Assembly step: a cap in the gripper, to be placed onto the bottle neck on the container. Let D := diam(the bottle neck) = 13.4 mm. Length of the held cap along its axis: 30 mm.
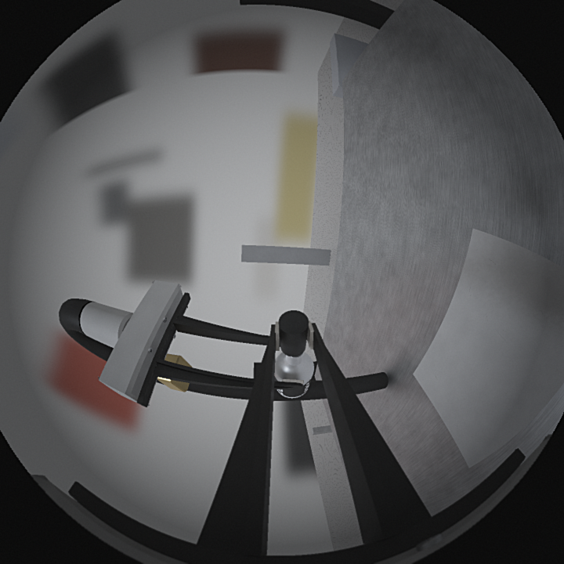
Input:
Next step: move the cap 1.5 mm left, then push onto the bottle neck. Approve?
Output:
Not yet. That move goes the wrong way. Move the cap 1.5 mm right. Then push it straight on.

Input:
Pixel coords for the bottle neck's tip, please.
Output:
[295, 350]

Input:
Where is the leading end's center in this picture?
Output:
[293, 345]

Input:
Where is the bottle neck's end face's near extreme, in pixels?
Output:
[294, 357]

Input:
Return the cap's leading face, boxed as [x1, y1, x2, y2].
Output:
[280, 335, 305, 357]

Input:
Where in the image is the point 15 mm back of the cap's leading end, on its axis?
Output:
[293, 334]

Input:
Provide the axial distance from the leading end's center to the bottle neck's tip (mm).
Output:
6.0

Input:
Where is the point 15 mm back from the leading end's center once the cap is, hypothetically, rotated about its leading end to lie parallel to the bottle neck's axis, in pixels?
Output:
[293, 334]

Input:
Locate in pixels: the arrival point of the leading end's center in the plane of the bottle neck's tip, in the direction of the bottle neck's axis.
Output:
[292, 349]
